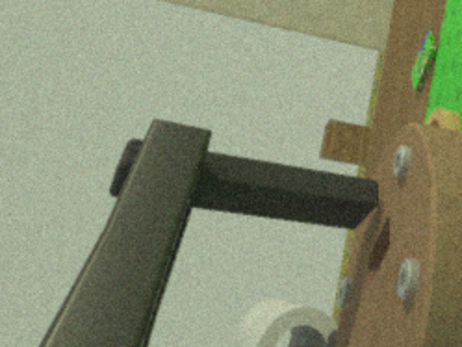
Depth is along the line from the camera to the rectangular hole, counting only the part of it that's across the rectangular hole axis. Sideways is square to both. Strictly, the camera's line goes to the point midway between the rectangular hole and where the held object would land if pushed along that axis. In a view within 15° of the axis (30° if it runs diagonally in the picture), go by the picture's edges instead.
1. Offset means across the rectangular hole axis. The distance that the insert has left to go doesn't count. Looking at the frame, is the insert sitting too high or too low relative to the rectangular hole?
Too high
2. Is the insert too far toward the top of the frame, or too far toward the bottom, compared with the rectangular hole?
Too far toward the top
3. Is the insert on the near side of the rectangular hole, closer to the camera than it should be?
No
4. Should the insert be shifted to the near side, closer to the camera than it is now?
Yes
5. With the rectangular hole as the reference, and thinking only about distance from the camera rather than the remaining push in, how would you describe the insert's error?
Further from the camera than the target
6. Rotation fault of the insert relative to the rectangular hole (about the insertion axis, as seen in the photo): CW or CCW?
CW
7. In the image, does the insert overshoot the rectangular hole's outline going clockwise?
Yes.
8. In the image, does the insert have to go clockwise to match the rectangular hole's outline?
No.
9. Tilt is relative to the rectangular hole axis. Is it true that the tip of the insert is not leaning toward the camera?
Yes
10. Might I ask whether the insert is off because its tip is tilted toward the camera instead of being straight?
No
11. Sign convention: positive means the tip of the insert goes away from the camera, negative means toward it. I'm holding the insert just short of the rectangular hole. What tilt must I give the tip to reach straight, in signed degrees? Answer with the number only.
-9
